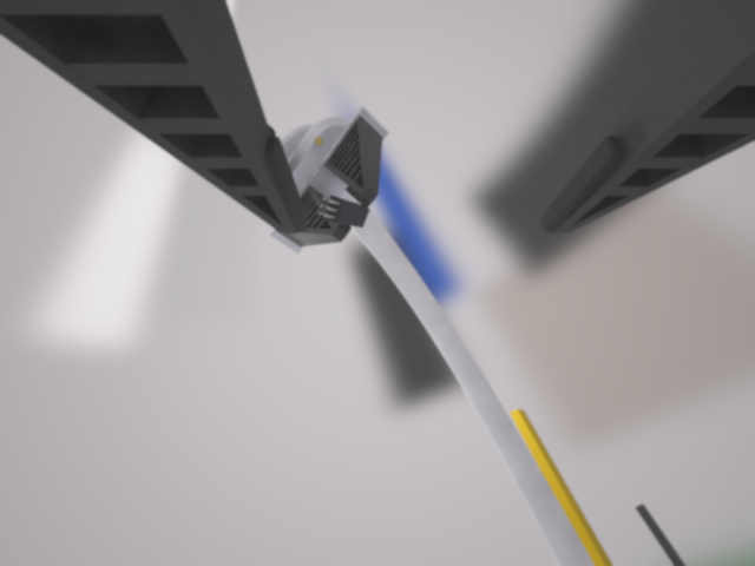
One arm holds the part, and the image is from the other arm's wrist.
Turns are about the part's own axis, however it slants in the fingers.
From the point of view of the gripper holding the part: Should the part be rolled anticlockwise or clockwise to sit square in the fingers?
anticlockwise
